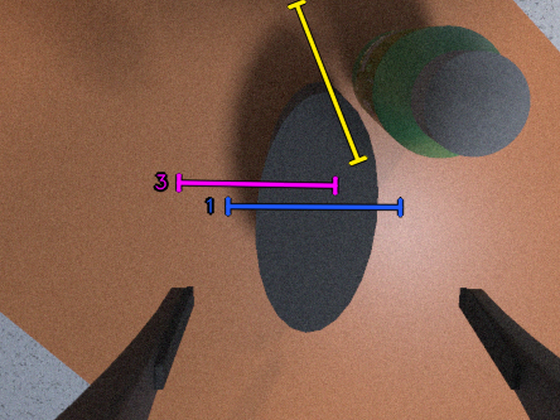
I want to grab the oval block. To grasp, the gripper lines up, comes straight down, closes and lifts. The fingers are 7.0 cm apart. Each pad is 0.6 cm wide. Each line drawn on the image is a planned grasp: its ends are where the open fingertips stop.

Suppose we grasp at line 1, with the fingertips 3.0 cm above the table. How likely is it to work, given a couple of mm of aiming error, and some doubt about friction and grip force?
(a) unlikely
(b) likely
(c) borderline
b
